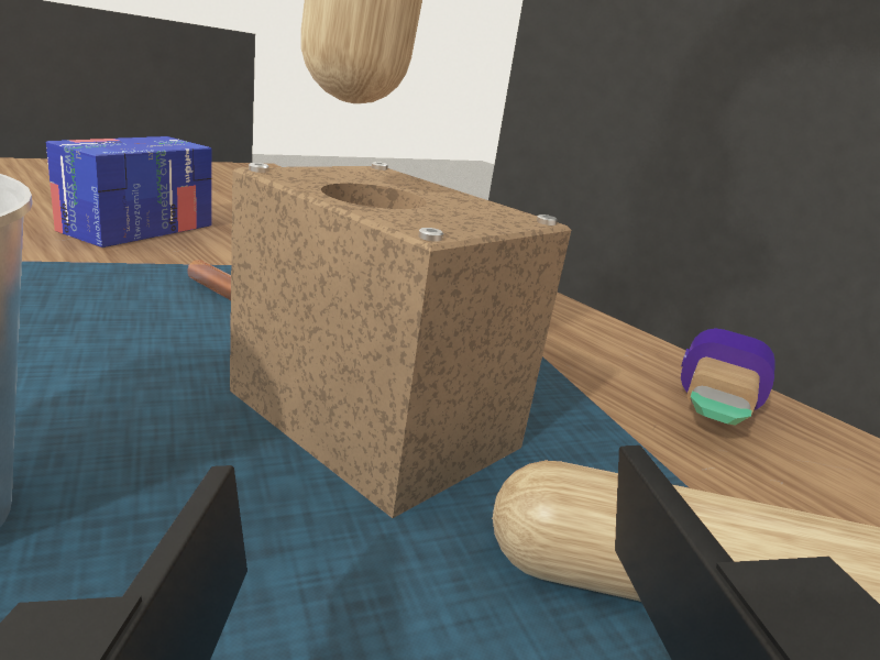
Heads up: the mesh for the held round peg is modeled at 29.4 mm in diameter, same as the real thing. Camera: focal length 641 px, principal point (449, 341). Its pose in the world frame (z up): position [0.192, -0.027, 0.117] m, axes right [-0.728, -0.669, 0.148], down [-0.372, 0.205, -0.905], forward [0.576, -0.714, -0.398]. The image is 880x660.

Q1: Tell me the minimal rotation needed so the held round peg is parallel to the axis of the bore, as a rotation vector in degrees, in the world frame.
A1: [-1, 6, 0]
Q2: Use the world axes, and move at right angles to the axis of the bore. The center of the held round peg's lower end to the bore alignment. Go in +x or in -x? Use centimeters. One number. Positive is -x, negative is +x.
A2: 0.66
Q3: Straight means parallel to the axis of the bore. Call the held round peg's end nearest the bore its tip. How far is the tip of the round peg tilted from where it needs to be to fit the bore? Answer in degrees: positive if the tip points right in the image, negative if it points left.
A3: -4.3°
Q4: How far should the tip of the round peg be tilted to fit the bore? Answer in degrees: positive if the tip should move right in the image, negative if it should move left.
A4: +4.3°
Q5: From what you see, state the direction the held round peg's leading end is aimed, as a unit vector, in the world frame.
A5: [0.10, 0.01, -1.00]
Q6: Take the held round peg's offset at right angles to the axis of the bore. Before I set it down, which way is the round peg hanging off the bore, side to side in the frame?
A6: Left
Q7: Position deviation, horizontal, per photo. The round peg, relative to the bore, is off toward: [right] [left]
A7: Left
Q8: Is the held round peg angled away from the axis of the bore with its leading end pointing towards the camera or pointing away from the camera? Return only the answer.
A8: Away
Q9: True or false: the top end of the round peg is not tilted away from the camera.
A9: True
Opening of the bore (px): (374, 195)
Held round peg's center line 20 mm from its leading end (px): (360, 21)
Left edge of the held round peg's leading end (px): (337, 98)
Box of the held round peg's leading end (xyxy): [337, 98, 359, 104]
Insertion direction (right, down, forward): [-0.15, 0.91, 0.40]
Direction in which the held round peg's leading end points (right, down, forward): [-0.23, 0.87, 0.44]
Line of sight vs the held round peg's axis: 81.9°
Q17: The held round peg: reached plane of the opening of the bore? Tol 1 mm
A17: No
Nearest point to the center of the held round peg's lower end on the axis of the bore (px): (383, 106)
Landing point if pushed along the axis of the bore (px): (341, 190)
